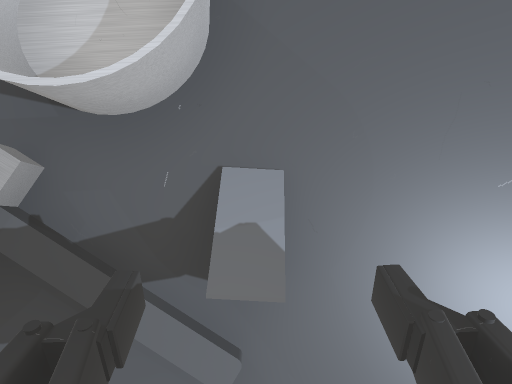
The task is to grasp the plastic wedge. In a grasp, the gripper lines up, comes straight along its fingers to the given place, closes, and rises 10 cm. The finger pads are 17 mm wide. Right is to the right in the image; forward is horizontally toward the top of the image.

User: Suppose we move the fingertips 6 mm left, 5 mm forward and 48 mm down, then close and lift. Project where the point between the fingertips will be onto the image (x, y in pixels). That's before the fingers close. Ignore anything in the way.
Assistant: (245, 259)

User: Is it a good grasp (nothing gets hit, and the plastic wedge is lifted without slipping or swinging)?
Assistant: Yes.
